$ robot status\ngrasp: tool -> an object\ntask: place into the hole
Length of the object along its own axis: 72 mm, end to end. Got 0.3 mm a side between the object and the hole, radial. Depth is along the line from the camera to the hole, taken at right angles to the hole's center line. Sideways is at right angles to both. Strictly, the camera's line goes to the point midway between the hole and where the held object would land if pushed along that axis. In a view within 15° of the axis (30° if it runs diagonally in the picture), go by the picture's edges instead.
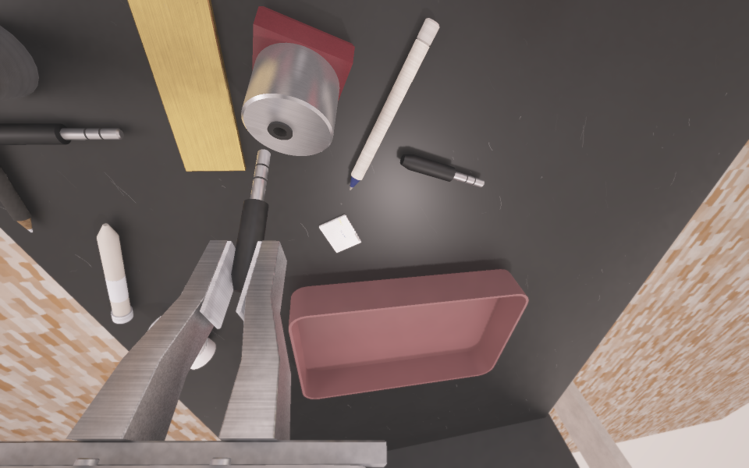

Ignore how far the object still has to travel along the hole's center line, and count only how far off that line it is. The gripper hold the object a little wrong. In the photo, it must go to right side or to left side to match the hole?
Right side

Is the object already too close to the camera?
No

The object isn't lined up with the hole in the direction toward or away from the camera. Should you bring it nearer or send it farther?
Nearer

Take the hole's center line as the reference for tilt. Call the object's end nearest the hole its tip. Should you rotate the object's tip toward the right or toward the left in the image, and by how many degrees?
Toward the right, 3°
